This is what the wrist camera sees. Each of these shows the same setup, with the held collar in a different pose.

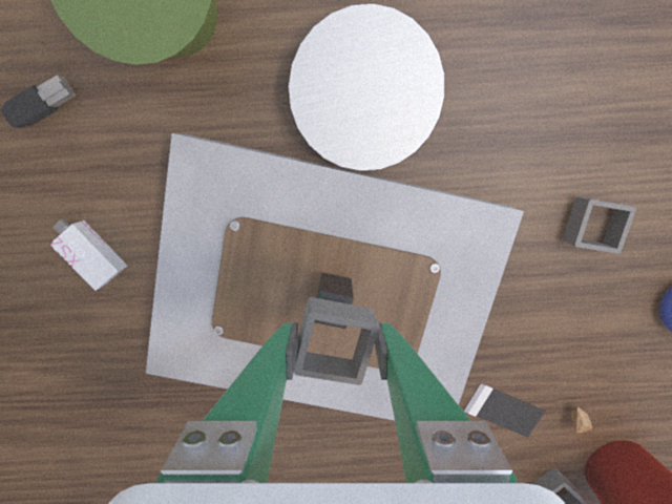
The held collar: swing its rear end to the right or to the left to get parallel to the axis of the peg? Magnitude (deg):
left, 5°

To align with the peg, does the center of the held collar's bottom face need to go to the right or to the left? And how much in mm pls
0 mm

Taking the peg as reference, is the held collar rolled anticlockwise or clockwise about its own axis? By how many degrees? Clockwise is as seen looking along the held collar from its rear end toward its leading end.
clockwise, 2°

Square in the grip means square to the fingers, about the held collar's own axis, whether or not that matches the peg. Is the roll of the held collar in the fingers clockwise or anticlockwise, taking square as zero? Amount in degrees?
clockwise, 14°

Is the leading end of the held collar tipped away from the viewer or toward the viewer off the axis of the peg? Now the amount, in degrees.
toward, 3°

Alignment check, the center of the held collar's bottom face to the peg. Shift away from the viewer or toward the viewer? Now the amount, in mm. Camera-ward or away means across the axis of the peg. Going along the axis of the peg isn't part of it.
away, 2 mm

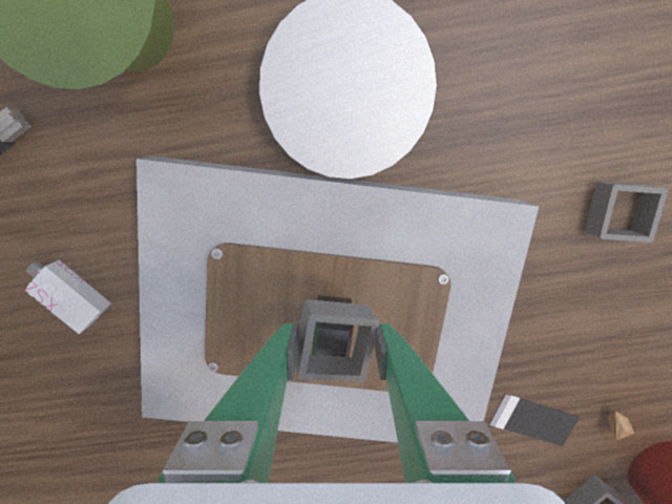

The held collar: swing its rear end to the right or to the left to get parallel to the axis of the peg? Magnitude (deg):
left, 12°

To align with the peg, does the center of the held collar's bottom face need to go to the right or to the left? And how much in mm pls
0 mm

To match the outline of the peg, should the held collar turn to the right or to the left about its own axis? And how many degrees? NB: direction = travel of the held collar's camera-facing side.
left, 4°

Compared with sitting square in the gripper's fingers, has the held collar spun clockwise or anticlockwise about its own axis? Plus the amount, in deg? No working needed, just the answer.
clockwise, 11°

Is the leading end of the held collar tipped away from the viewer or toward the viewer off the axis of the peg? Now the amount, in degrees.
toward, 1°

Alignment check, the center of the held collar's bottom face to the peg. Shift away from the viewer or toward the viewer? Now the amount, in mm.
away, 7 mm

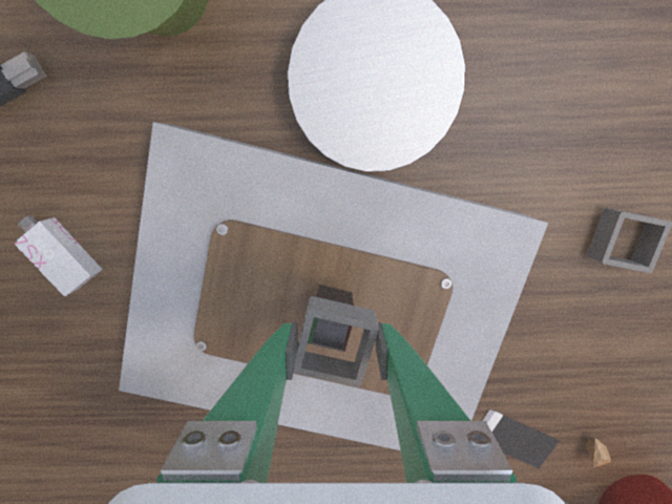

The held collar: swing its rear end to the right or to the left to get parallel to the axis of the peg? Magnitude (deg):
0°

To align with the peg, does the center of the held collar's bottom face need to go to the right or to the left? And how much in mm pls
left, 2 mm

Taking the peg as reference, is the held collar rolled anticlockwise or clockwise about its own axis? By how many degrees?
0°

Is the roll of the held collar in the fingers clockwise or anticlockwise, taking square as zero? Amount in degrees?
clockwise, 14°

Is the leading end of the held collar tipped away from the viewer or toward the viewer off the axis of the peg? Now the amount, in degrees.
0°

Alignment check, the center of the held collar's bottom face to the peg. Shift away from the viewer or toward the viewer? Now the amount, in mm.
0 mm

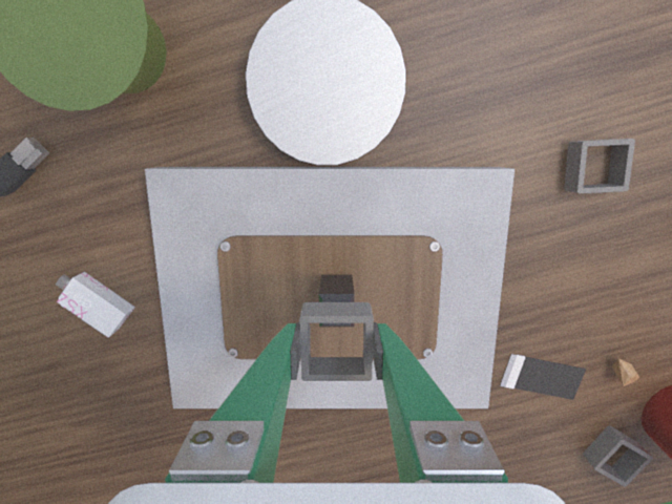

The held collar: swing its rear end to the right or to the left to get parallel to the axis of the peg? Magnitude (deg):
0°

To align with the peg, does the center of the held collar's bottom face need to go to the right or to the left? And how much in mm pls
0 mm

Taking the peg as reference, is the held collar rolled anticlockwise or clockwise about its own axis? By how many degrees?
0°

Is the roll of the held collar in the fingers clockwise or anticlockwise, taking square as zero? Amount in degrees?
0°

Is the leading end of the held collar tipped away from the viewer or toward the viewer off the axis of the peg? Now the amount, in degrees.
0°

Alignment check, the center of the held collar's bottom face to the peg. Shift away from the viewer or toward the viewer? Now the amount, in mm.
0 mm
